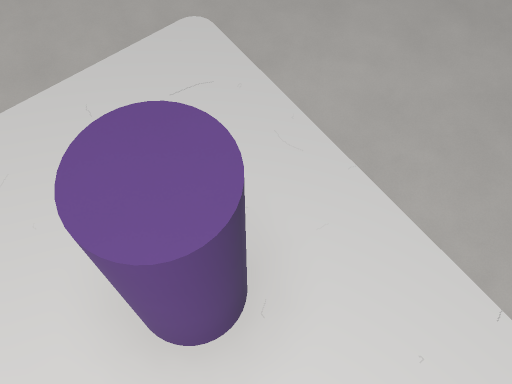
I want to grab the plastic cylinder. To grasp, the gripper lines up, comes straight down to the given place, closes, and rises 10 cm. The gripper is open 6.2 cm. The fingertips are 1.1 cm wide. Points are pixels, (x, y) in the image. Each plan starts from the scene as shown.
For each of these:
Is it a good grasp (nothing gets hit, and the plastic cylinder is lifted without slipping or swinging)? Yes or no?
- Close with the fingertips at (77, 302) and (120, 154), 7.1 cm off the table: No
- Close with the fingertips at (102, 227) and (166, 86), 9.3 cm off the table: No
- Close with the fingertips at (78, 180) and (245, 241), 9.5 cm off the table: Yes
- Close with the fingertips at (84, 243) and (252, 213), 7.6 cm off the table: Yes
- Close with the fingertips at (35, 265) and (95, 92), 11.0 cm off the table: No
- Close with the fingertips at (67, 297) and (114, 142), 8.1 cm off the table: No
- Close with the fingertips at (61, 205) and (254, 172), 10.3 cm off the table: Yes
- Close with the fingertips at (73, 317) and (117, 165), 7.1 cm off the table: No
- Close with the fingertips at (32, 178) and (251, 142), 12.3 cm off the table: No
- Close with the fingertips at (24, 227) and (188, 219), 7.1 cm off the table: No
